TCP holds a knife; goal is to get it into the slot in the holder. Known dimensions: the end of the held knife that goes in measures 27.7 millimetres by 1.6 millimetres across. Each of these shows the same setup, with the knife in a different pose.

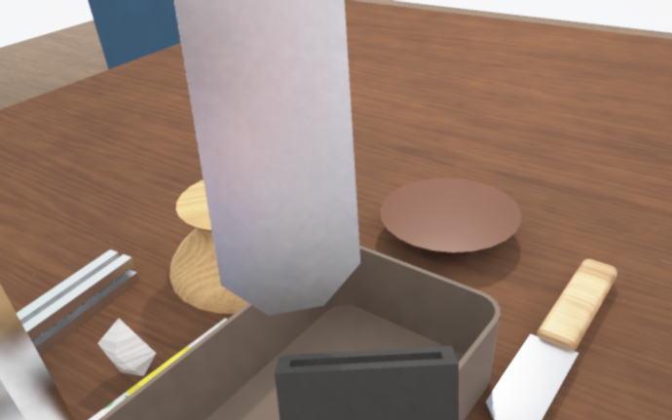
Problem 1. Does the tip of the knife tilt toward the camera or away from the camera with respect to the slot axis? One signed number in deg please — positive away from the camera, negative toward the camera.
+3
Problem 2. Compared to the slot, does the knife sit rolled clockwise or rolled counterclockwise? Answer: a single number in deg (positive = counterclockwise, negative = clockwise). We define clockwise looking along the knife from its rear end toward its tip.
+16
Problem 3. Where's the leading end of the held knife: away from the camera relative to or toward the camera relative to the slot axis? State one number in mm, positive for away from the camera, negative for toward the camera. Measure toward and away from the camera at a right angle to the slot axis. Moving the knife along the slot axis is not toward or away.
+9.8
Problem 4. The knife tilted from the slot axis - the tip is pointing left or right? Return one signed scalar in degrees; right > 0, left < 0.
+1
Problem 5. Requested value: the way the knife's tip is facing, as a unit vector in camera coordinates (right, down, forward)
[0.06, 0.92, 0.39]

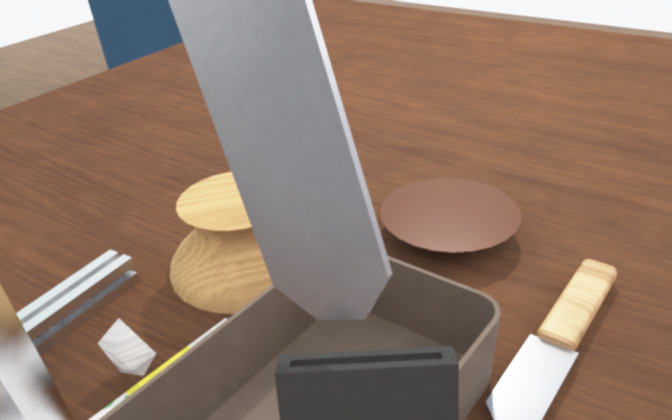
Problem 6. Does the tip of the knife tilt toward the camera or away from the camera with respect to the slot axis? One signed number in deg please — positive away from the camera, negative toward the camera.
-1
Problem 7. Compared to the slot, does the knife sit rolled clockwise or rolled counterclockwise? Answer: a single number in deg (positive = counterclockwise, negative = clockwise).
-35
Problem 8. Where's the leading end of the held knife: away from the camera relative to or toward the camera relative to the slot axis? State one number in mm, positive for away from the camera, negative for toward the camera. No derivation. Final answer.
+2.1
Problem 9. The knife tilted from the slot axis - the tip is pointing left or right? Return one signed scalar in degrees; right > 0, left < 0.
+14
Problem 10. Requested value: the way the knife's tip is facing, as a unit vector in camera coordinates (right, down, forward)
[0.29, 0.91, 0.31]

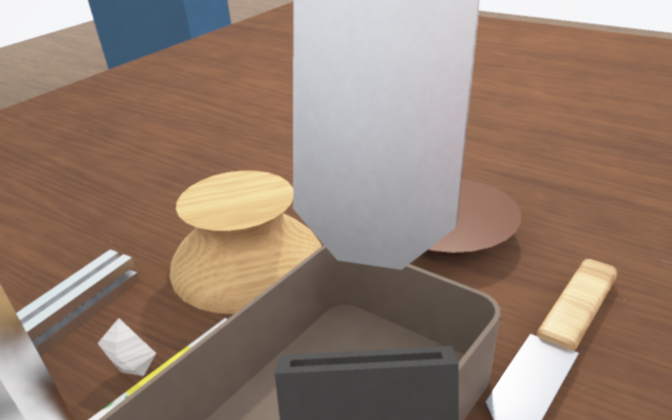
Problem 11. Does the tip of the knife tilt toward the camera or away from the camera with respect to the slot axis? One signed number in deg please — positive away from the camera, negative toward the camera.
0
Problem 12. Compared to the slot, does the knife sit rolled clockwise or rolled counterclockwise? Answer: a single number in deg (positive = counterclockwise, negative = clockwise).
-21
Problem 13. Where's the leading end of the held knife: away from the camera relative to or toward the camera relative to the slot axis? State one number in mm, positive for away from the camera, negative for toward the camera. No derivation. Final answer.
-7.4
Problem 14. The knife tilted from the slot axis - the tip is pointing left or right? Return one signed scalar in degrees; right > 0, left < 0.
-5
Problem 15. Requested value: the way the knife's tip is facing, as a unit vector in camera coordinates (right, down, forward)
[-0.04, 0.94, 0.33]

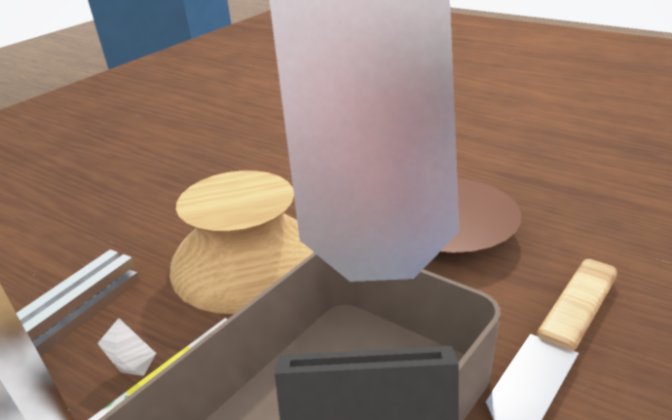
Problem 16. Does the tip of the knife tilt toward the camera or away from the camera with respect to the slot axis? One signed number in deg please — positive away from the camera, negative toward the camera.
-2
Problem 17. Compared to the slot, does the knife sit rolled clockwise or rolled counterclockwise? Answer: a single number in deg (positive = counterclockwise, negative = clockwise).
-9
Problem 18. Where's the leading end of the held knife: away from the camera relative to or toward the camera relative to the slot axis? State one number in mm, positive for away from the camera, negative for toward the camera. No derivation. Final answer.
-2.4
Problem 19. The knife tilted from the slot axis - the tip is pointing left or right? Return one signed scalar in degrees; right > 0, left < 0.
+2
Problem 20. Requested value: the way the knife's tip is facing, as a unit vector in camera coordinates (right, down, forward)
[0.09, 0.95, 0.30]

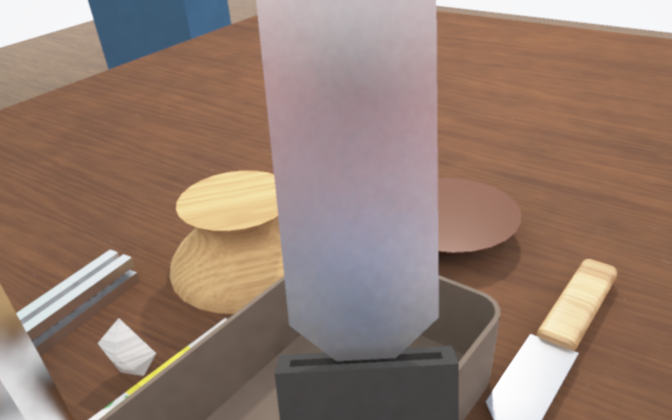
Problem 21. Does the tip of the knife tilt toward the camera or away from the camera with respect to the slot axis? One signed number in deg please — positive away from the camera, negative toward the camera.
0
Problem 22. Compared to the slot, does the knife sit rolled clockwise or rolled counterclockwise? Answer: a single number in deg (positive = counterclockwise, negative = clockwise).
0
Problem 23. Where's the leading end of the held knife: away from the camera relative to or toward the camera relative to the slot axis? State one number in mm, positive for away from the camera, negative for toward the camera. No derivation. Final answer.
0.0
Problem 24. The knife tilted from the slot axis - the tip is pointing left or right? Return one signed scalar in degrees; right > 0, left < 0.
0
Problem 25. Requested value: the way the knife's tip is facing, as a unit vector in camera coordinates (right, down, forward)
[0.05, 0.94, 0.34]

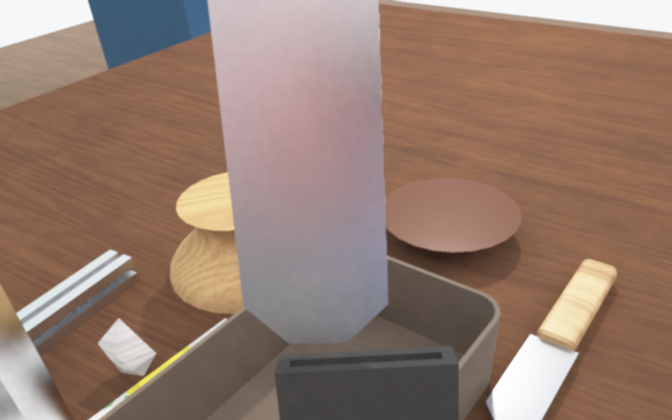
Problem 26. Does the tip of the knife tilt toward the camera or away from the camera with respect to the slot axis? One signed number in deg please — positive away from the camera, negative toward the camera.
-1
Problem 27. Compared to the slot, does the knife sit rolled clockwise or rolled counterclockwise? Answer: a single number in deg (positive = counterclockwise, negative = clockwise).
-5
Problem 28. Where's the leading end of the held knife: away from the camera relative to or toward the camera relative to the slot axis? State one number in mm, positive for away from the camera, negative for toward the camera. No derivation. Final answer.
+3.7
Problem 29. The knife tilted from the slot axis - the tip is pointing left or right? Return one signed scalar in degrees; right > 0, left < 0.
0
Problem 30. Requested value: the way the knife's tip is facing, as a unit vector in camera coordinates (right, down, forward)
[0.05, 0.95, 0.32]
